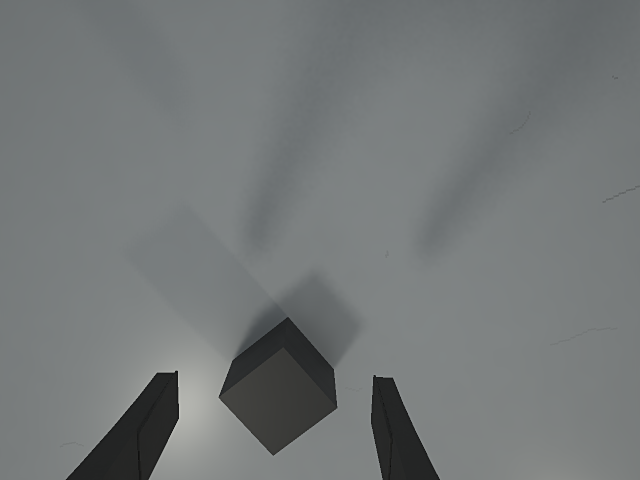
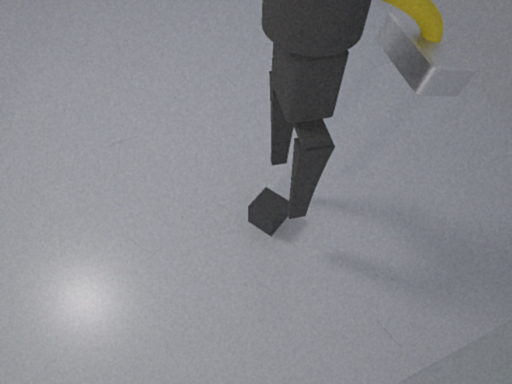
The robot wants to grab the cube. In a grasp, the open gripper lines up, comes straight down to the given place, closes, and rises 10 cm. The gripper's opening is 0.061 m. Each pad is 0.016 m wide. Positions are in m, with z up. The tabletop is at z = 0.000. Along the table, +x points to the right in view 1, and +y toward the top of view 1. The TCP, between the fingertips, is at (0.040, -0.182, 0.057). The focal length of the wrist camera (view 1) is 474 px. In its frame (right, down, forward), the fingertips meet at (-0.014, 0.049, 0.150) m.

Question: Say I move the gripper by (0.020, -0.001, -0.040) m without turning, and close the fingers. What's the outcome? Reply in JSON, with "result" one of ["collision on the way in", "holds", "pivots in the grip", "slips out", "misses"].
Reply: {"result": "collision on the way in"}
